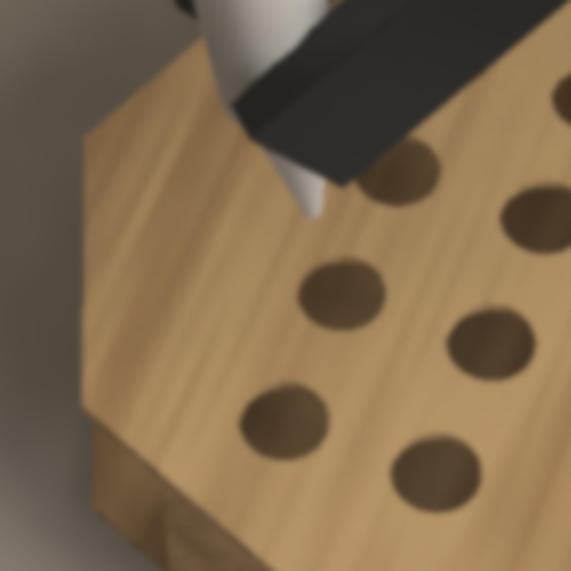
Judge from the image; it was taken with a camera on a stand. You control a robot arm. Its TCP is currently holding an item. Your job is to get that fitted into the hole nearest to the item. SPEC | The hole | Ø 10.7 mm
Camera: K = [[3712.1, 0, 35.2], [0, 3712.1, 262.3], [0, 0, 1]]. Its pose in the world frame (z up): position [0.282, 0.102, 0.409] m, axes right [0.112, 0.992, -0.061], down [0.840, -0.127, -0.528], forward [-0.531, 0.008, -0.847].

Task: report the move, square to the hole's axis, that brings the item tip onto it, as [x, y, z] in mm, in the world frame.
[0.8, -3.3, 0.0]
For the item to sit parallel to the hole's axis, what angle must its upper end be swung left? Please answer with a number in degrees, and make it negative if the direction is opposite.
-7
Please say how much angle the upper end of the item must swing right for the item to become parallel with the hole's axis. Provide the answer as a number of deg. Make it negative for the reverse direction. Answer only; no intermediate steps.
7
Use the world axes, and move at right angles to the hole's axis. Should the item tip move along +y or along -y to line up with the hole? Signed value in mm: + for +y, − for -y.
-3.3
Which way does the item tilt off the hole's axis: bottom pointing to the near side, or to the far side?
far side
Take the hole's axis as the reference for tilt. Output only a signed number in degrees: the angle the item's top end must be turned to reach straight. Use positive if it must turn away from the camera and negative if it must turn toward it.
3
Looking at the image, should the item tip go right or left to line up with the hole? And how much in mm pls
left, 3.2 mm
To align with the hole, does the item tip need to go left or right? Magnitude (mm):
left, 3.2 mm
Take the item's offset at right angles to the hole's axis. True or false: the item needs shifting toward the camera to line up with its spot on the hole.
True
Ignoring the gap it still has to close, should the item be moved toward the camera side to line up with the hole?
Yes
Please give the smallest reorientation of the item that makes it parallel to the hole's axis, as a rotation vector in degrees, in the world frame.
[-7, -2, 0]
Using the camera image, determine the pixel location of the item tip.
(312, 210)
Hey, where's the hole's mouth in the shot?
(284, 421)
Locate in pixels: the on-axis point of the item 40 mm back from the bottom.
(263, 10)
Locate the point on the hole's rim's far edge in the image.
(284, 381)
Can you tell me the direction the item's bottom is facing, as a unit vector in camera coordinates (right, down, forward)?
[0.18, 0.48, 0.86]
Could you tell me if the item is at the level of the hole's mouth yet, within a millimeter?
no
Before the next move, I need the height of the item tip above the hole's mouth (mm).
44.1 mm
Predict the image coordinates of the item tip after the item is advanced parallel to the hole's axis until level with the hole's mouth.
(311, 411)
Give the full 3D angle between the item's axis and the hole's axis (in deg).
8 degrees
